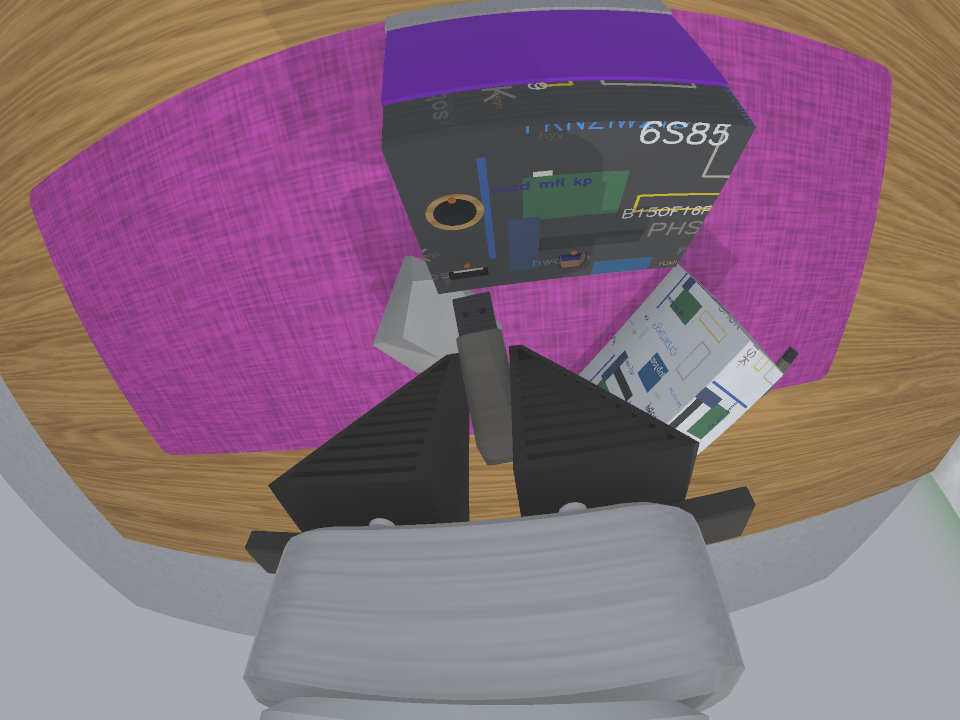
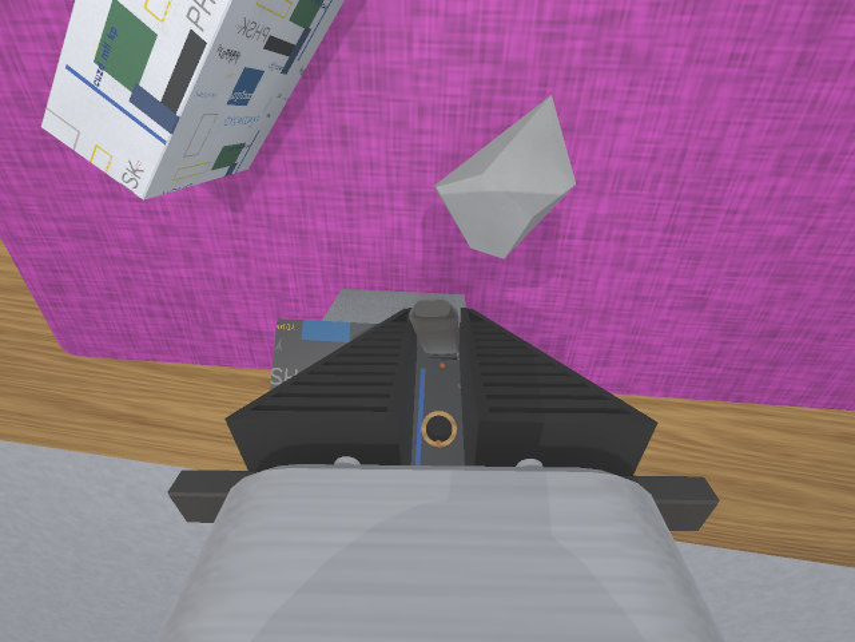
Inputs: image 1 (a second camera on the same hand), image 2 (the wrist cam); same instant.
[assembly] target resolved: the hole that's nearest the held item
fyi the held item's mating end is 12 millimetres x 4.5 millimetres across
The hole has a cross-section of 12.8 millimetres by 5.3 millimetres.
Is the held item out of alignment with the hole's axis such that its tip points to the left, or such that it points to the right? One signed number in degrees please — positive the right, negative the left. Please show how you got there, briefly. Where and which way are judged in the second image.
Tip at (442, 352)
50 mm back along its center line: (432, 311)
If it were straight, that would be at (442, 348)
The difference has a component of 9.5 px to the left
At about 3.51 px/mm, that's 9.5 / 3.51 = 2.7 mm
Its tail end leans asin(2.7 / 50) = 3° that way, so its tip points to the right
=> 3

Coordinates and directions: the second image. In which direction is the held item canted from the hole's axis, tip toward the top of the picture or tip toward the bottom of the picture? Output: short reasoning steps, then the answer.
Tip at (442, 352)
50 mm back along its center line: (432, 311)
If it were straight, that would be at (442, 348)
The difference has a component of 37.2 px toward the top of the picture
At about 3.5 px/mm, that's 37.2 / 3.5 = 10.6 mm
Its tail end leans asin(10.6 / 50) = 12° that way, so its tip points toward the bottom of the picture
=> Down

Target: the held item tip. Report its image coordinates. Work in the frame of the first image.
(471, 296)

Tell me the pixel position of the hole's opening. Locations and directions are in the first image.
(468, 273)

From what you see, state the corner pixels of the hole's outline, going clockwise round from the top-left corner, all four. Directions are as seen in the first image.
(448, 272), (487, 266), (488, 274), (450, 280)

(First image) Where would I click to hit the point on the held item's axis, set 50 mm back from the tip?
(502, 454)

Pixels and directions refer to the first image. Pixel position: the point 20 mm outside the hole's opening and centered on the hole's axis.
(475, 330)

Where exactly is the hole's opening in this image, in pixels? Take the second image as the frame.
(443, 352)

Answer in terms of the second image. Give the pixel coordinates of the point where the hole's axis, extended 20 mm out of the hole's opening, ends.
(442, 351)

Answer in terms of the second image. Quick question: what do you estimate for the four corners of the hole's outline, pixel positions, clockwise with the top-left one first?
(428, 345), (457, 347), (457, 359), (428, 358)

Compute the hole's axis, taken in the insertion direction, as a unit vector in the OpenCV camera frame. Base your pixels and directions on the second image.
[0.04, 0.11, 0.99]

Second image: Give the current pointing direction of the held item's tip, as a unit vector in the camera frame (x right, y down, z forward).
[0.10, 0.32, 0.94]

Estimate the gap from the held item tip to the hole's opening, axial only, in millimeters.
8.5 mm

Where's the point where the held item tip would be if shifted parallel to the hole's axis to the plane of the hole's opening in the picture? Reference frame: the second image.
(443, 352)

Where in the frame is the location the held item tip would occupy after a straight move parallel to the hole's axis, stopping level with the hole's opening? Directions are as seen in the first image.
(468, 273)
